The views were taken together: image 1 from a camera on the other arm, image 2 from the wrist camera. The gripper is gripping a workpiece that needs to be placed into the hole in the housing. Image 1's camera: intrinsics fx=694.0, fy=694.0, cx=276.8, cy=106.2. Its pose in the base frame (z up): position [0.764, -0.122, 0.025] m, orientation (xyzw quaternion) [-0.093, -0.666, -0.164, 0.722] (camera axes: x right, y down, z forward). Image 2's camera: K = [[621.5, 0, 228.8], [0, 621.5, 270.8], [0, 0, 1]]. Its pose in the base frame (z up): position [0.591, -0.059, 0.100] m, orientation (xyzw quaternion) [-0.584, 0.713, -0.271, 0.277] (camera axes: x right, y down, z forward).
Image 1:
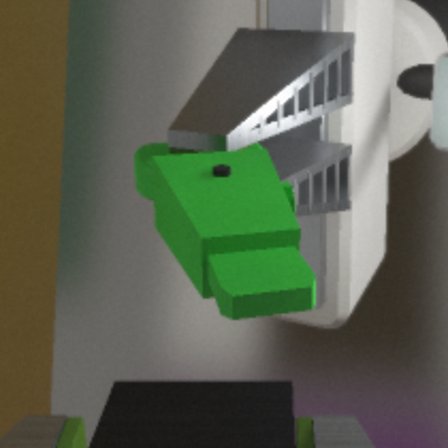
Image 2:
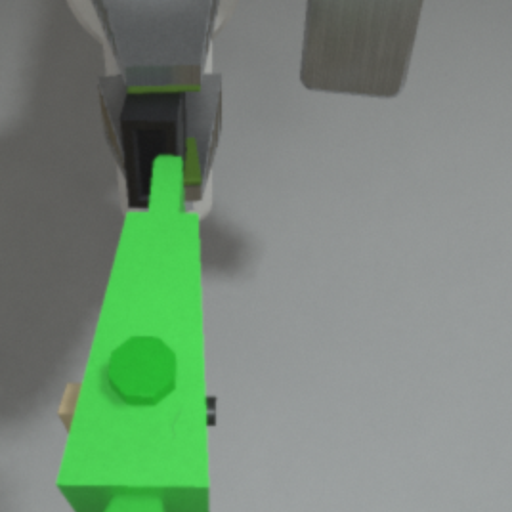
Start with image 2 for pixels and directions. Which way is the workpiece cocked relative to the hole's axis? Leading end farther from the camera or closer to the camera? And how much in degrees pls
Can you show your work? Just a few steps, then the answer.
If it were straight, the workpiece would be seen about 32° from end-on
It's seen about 47° from end-on
Its rear end leans 47 - 32 = 15° farther from the camera, so its leading end points closer to the camera
Final answer: 15 degrees closer
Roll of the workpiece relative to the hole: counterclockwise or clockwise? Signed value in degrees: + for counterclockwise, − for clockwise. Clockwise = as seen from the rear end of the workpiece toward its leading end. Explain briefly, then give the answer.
Across its leading end, its midline runs from (160, 181) to (182, 181)
Matched to the hole, that would run from (160, 181) to (182, 181)
So it's rolled about 0°
Final answer: 0
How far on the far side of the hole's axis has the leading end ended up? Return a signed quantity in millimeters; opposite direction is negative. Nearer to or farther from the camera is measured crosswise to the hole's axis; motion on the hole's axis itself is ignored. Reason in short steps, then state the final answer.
Image 2: leading end at (171, 181), hole at (151, 166)
Image 1: leading end at (273, 303), hole at (204, 420)
Let g be the gap along the axis, d the offset away from image 2's camera, and s the offset to the right in image 2
s ≈ 4.2 mm
In image 2 it looks 1.7 mm out along the axis: 0.52 g + 0.85 d - 0.03 s = 1.7
In image 1 it looks 16.7 mm out along the axis: 0.59 g - 0.28 d + 0.76 s = 16.7
Solving: g = 18.5 mm, d = -9.2 mm
Final answer: -9.2
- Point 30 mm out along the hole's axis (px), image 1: (223, 303)
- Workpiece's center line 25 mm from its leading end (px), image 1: (239, 239)
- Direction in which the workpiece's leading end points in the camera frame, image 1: [0.25, 0.19, -0.95]
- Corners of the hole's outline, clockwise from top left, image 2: (136, 132), (162, 133), (165, 198), (141, 197)
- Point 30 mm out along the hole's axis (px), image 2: (133, 258)
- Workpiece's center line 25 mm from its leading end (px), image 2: (161, 302)
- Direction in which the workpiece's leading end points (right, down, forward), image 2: [0.01, -0.82, 0.58]
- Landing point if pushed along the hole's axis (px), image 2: (178, 130)
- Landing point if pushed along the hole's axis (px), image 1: (272, 377)
